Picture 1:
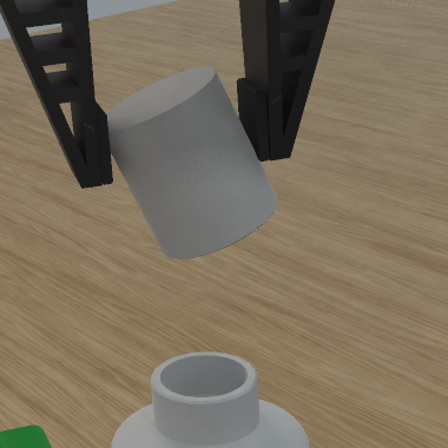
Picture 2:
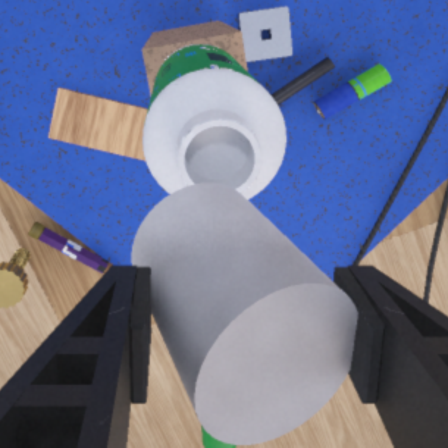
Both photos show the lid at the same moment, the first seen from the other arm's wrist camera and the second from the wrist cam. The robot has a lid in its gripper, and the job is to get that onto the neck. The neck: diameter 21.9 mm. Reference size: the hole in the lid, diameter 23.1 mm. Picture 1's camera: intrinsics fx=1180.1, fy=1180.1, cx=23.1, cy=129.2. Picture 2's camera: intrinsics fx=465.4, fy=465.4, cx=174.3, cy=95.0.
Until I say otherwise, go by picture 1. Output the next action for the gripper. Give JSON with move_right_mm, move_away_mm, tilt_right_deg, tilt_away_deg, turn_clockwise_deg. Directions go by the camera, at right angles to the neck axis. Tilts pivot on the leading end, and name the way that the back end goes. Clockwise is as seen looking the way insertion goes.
{"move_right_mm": -5.5, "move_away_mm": -7.9, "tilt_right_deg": 21, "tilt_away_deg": 0, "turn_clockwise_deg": 0}
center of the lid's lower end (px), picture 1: (219, 225)
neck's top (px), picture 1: (203, 375)
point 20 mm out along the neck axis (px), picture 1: (196, 286)
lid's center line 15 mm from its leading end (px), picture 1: (188, 162)
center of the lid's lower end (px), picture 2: (196, 243)
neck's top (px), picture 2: (219, 160)
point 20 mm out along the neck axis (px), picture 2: (228, 192)
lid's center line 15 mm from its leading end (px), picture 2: (231, 294)
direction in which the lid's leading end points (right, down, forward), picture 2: [-0.35, -0.27, 0.90]
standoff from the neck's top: 29.9 mm
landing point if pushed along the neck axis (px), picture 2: (190, 183)
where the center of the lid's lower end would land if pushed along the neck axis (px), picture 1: (228, 356)
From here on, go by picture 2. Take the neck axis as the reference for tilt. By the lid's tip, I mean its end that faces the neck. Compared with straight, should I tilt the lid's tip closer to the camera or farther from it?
Farther from the camera.
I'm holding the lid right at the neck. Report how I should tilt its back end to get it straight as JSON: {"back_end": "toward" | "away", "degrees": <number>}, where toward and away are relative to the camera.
{"back_end": "toward", "degrees": 9}
